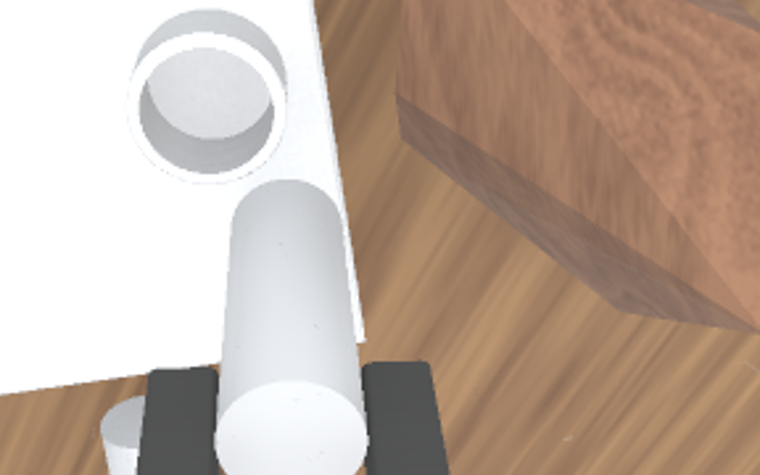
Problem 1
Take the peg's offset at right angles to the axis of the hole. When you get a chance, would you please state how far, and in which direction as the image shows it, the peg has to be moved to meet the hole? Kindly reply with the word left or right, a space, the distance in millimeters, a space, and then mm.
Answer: left 11.7 mm

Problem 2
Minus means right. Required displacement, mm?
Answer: 11.7 mm

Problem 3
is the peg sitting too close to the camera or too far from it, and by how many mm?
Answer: too far from the camera, 15.8 mm

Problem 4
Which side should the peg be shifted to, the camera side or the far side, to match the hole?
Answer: The camera side, 15.8 mm.

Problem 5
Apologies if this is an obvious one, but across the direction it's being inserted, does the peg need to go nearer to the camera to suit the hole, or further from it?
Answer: nearer
